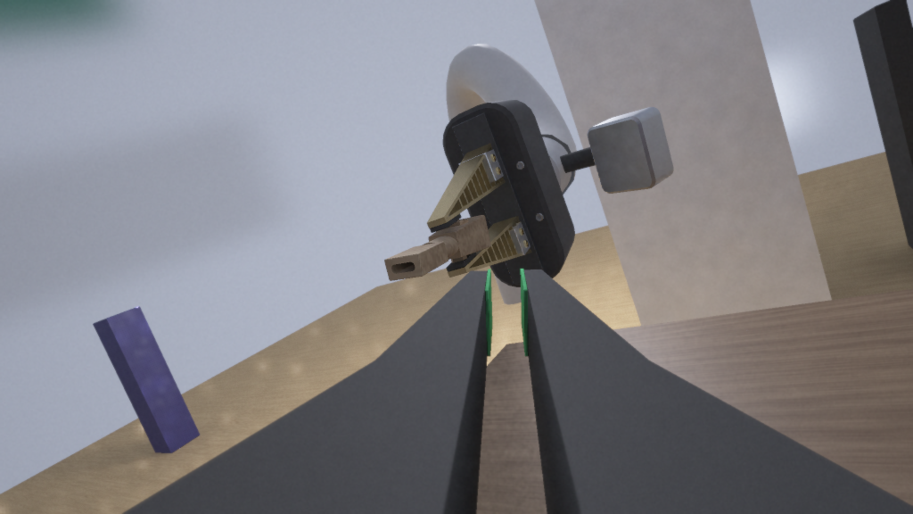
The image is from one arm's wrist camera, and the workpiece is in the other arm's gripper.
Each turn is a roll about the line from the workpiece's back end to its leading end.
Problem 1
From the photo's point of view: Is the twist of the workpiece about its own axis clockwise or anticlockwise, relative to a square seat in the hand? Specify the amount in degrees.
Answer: 7° clockwise

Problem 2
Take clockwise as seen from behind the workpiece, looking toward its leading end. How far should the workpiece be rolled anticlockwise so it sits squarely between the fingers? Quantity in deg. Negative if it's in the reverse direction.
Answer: -7
